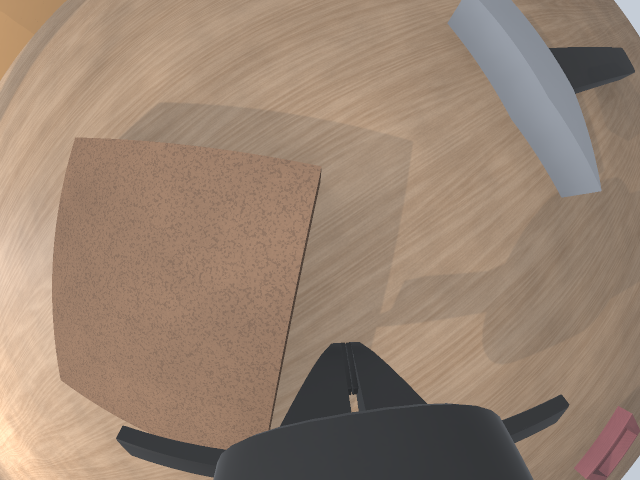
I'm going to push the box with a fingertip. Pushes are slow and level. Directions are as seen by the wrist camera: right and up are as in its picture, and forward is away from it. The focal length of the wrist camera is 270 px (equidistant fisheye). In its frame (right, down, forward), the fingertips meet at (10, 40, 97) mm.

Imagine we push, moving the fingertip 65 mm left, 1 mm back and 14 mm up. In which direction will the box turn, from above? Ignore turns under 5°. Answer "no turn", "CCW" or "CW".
no turn
